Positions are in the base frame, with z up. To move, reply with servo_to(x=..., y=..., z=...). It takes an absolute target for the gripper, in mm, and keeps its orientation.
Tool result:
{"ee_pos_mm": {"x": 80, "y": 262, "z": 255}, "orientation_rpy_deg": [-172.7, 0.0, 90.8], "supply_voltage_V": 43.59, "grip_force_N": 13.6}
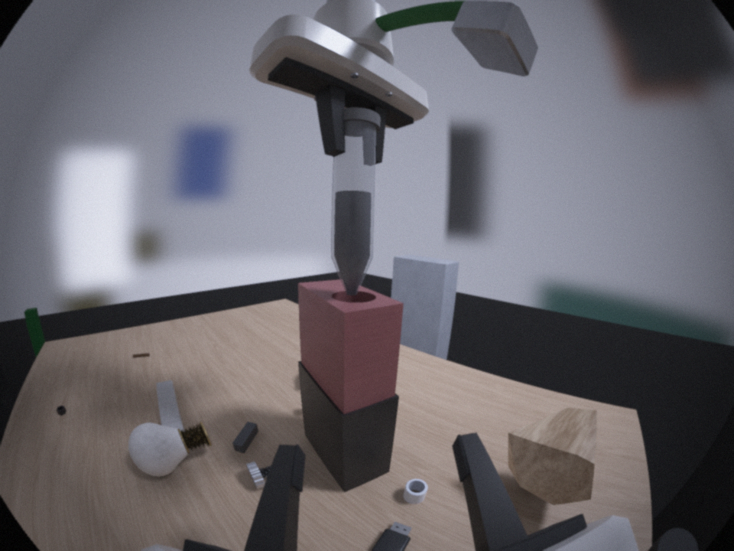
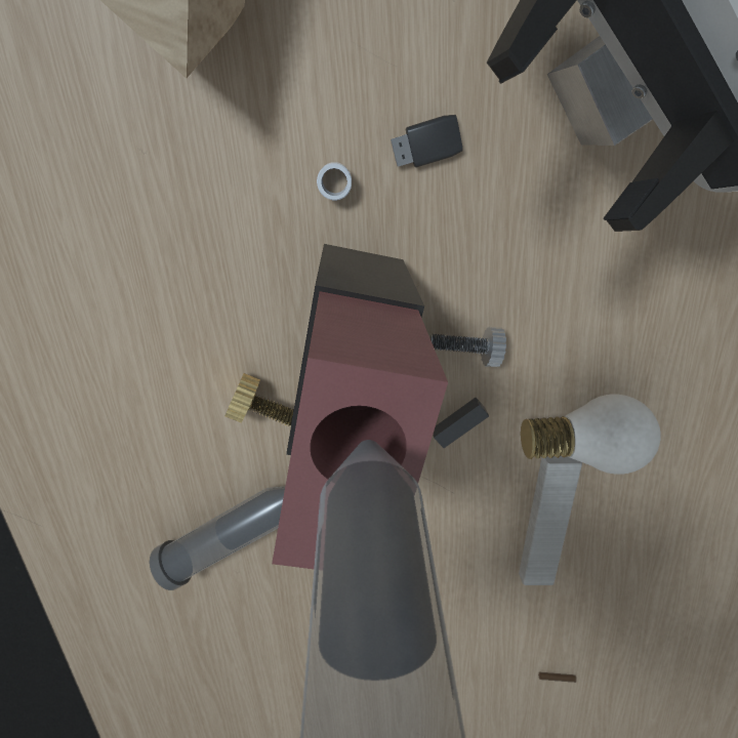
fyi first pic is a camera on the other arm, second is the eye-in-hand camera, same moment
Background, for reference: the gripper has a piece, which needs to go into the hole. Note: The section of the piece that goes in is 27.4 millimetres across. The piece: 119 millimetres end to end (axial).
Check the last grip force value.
13.6 N

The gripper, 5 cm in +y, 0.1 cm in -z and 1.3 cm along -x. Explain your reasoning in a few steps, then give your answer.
Now at {"x": 80, "y": 262, "z": 255}
Move by {"x": -13, "y": 50, "z": -1}
x: 80 - 13 = 67
y: 262 + 50 = 312
z: 255 - 1 = 254
Answer: servo_to(x=67, y=312, z=254)
